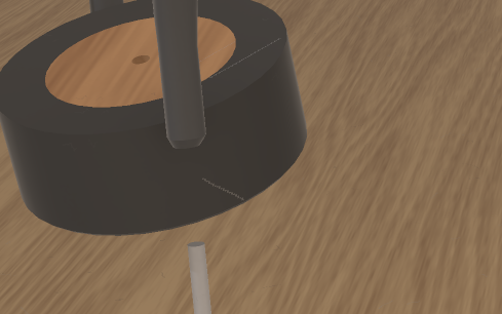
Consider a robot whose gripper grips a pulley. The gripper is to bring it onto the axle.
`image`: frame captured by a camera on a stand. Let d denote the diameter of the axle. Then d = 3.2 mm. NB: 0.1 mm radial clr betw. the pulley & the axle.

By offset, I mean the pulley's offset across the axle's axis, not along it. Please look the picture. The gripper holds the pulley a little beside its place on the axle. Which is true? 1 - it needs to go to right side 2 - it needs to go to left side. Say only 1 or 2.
1
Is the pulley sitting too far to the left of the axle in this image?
Yes
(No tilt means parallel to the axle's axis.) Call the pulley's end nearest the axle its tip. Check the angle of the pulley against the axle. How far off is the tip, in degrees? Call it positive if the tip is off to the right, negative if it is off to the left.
+7°
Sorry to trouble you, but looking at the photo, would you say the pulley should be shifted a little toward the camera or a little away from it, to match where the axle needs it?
toward
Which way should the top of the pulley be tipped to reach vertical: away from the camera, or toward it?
away
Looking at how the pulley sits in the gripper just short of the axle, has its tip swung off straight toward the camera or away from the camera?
Its tip has swung 14° away from the camera.
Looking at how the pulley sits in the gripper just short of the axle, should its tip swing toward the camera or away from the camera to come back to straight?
Its tip should swing 14° toward the camera.
